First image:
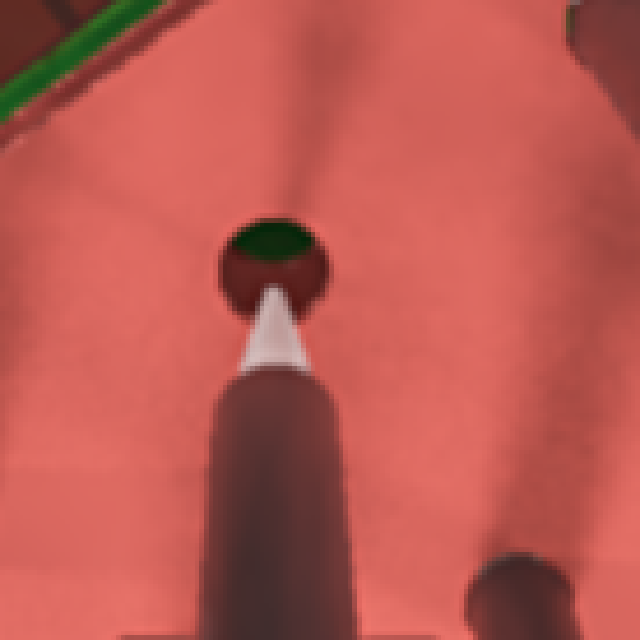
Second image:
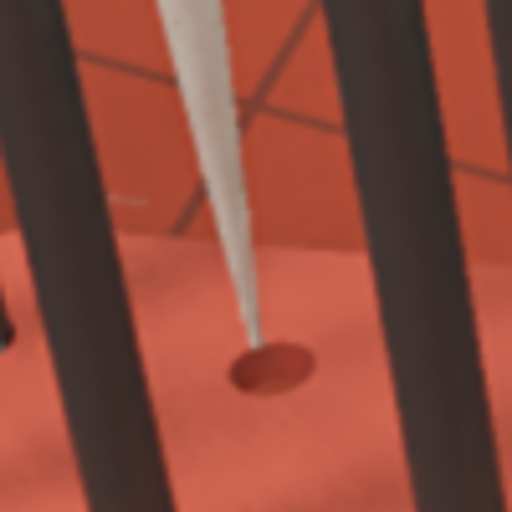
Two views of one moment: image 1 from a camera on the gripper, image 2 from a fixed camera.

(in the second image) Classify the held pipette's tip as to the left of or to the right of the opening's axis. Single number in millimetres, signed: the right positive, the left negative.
-1
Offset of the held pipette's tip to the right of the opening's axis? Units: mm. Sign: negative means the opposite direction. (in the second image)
-1
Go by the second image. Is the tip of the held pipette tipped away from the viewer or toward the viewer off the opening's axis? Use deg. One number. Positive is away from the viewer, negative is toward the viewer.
0
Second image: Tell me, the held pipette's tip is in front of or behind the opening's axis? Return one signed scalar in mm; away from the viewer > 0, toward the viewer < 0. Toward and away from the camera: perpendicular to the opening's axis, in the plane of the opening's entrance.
0
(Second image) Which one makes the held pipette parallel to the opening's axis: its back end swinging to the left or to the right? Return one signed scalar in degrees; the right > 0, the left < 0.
0
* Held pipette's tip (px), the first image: [274, 295]
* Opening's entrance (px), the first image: [274, 273]
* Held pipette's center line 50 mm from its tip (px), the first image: [275, 430]
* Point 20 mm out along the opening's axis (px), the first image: [274, 321]
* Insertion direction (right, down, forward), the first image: [0.00, -0.20, 0.98]
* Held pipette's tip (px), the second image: [257, 343]
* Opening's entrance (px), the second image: [271, 368]
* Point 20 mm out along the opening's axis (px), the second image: [238, 206]
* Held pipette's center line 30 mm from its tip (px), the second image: [207, 92]
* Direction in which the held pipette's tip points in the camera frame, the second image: [0.17, 0.80, 0.58]
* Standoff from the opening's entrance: 4 mm
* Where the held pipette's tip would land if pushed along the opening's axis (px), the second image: [263, 373]
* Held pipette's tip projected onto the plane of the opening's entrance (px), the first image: [274, 286]
